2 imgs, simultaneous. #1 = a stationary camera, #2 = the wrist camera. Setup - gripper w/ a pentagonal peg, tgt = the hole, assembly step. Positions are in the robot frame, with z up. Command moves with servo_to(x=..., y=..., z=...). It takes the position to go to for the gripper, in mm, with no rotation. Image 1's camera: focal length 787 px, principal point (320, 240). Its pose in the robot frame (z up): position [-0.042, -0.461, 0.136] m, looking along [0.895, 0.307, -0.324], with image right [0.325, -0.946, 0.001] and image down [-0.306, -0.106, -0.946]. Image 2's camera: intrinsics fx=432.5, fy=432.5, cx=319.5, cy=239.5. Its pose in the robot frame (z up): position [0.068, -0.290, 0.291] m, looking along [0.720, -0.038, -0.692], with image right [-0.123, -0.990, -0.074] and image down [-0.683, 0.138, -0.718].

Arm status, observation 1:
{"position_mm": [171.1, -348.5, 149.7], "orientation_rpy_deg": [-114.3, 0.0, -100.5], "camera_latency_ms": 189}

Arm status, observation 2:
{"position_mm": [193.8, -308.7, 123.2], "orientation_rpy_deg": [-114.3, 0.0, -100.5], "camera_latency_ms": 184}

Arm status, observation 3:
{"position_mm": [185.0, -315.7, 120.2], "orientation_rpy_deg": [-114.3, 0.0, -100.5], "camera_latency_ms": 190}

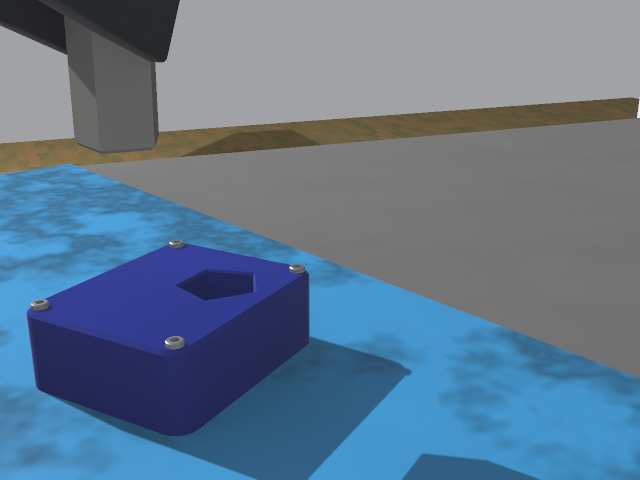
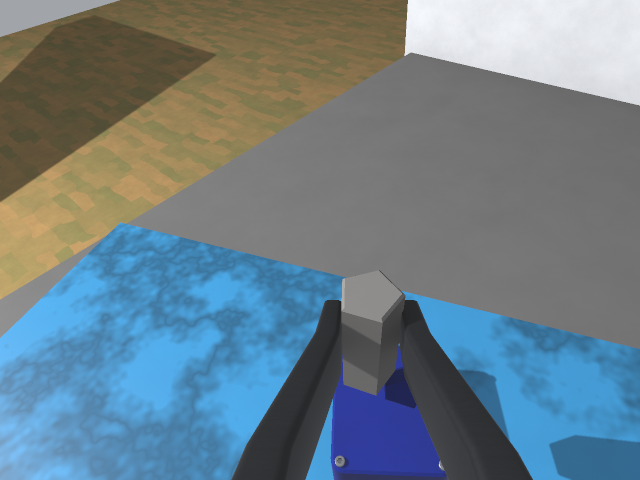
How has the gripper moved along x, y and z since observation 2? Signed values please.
[-8.8, -7.0, -3.0]
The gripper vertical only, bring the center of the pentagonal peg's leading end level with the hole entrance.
servo_to(x=185.0, y=-315.7, z=68.4)
